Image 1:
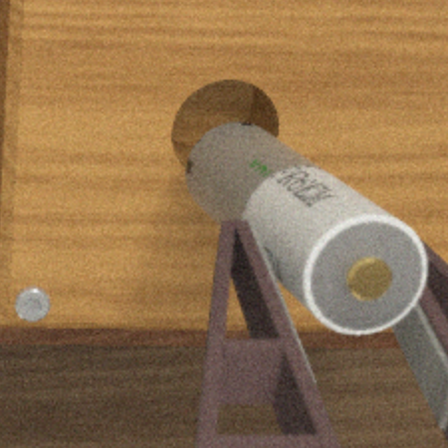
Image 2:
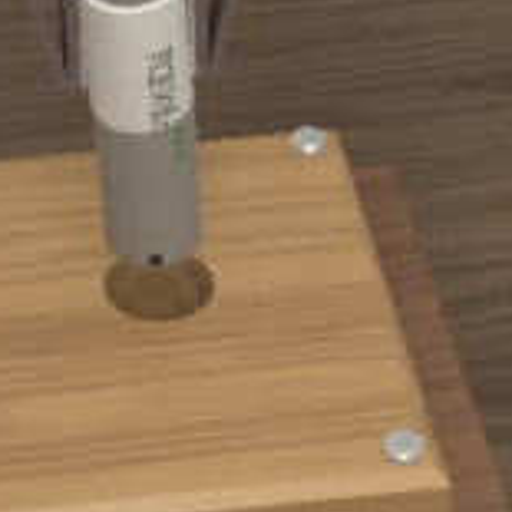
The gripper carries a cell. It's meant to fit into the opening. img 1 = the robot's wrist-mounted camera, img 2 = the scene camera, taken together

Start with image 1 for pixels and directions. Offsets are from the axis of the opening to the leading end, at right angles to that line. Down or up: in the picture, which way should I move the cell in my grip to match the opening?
up

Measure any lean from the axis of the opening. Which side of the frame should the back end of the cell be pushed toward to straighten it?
Left

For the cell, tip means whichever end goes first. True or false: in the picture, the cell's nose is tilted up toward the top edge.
False

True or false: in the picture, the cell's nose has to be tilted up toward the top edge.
True

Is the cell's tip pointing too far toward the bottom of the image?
Yes
